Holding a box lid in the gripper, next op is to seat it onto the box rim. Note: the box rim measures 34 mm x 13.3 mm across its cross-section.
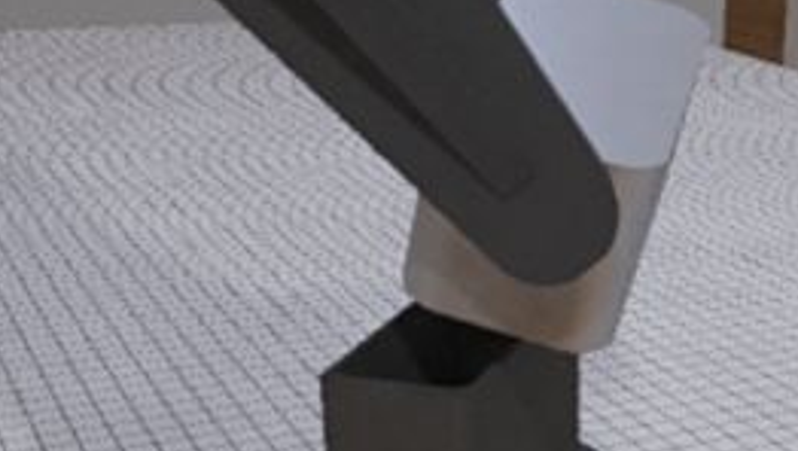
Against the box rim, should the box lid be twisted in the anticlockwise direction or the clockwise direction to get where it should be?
clockwise
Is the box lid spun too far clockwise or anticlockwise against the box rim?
anticlockwise
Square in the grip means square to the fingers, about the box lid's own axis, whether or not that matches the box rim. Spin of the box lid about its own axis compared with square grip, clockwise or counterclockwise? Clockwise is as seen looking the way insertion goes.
clockwise
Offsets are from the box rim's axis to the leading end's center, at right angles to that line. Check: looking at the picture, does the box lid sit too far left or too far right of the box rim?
Too far right
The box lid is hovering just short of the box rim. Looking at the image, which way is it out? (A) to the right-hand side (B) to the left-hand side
A
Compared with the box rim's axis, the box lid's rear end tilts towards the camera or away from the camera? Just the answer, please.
towards
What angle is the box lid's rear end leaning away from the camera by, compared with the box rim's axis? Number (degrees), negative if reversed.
-12
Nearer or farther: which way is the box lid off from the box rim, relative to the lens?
Farther
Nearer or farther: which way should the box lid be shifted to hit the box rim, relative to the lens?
Nearer
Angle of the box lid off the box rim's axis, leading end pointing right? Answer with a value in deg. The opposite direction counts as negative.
-12
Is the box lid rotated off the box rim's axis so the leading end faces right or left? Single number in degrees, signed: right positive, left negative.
-12
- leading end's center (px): (545,231)
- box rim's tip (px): (462,324)
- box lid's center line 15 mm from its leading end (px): (584,73)
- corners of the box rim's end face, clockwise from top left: (310,381), (458,264), (585,277), (467,400)
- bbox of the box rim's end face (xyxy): [310, 264, 585, 400]
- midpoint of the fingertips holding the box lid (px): (570,181)
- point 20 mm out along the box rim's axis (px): (455,95)
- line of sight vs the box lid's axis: 63 degrees
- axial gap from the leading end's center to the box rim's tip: 8 mm
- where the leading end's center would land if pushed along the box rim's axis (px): (545,313)
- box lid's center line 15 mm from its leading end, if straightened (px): (544,57)
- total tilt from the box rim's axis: 17 degrees
